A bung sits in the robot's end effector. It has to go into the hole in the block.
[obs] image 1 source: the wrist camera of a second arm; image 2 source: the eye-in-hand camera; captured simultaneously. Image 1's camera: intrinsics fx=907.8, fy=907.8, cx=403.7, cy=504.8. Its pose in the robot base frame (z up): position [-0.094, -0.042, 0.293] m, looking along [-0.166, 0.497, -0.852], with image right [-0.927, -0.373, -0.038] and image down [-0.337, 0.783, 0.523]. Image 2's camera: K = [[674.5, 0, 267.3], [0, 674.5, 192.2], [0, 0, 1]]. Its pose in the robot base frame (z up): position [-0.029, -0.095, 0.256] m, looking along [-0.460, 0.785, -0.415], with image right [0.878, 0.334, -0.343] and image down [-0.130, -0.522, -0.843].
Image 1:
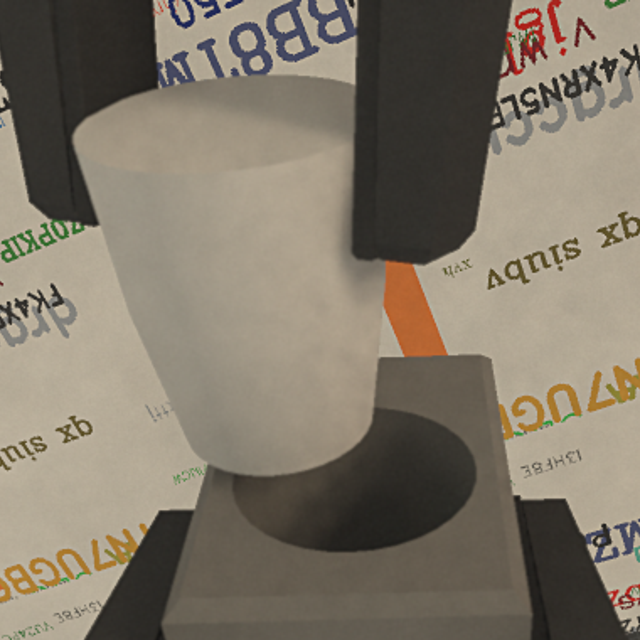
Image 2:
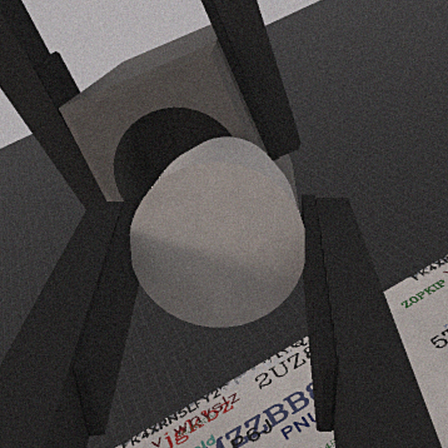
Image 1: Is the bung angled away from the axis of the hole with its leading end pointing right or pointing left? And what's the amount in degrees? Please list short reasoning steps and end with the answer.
Leading end at [279, 418]
30 mm back along its center line: [231, 127]
If it were straight, that would be at [238, 123]
The difference has a component of 6.7 px left
At about 11.78 px/mm, that's 6.7 / 11.78 = 0.6 mm
Its tail end leans asin(0.6 / 30) = 1° that way, so its leading end points right
=> right, 1°
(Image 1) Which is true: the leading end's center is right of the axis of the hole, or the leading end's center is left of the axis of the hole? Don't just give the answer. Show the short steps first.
Leading end at [279, 418], hole at [354, 472]
Gap along the axis ≈ 3.3 mm
Pushed straight in, it lands at [283, 443]
Its miss has a component of 67.5 px left
Scale that way ≈ 9.46 px/mm
Offset = 67.5 / 9.46 = 7.1 mm
=> left
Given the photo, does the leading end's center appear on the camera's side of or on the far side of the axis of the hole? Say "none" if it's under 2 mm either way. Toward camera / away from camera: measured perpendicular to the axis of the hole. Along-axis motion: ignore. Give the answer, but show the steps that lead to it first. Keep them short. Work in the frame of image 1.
Image 1: leading end at [279, 418], hole at [354, 472]
Image 2: leading end at [227, 187], hole at [178, 171]
Let g be the gap along the axis, d the offset away from image 1's camera, and s the offset to the right in image 1
s ≈ -7.1 mm
In image 1 it looks 6.4 mm out along the axis: 0.81 g + 0.58 d + 0.03 s = 6.4
In image 2 it looks 9.7 mm across the axis (right is positive): 0.8 d - 0.6 s = 9.7
Solving: g = 3.3 mm, d = 6.8 mm
=> far side
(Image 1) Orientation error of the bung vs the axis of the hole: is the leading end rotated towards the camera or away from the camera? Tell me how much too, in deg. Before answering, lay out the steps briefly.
Leading end at [279, 418]
30 mm back along its center line: [231, 127]
If it were straight, that would be at [238, 123]
The difference has a component of 2.9 px towards the camera
At about 3.27 px/mm, that's 2.9 / 3.27 = 0.9 mm
Its tail end leans asin(0.9 / 30) = 2° that way, so its leading end points away from the camera
=> away, 2°
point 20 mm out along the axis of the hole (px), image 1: [339, 292]
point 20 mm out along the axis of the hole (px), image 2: [164, 207]
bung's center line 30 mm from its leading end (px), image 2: [218, 246]
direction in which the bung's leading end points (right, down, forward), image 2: [-0.01, -0.29, 0.96]
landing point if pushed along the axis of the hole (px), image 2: [228, 182]
